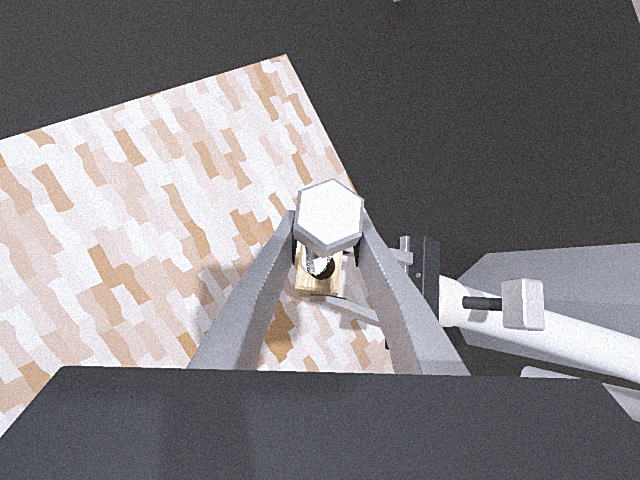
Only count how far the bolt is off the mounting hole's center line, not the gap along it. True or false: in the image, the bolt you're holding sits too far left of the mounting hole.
True
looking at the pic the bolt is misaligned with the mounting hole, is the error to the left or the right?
to the left
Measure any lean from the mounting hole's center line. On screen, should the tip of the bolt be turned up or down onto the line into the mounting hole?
up
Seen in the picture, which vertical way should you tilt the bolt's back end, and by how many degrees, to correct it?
Down, 2°
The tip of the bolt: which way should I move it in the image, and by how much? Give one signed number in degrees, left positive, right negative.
-4°
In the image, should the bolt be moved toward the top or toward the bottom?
Bottom
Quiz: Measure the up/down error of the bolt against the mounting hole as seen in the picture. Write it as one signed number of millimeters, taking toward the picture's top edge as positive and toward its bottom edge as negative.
+2 mm
